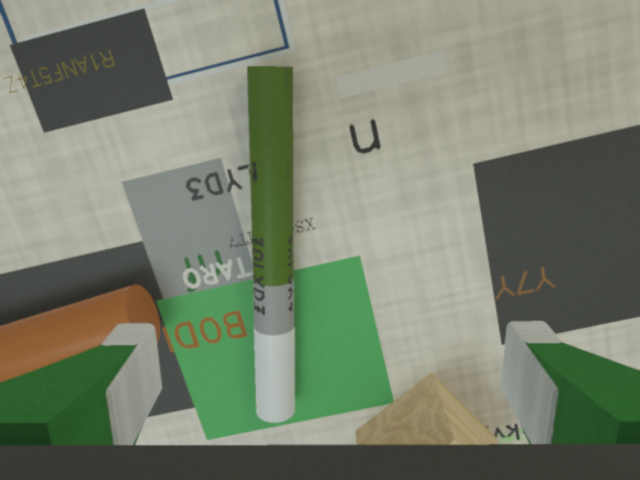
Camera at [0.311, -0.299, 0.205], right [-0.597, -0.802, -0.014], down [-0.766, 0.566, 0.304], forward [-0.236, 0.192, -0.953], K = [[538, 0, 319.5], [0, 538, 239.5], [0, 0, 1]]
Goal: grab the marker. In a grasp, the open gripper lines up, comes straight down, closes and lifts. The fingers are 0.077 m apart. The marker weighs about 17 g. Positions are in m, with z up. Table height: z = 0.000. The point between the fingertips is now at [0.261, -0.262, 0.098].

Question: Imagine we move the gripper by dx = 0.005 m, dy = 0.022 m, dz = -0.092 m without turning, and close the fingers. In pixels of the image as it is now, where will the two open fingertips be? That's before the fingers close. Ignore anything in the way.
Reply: [178, 257] and [374, 255]

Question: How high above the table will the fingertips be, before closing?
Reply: 0.006 m

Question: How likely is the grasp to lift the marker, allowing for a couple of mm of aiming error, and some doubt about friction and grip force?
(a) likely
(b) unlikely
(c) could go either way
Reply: a
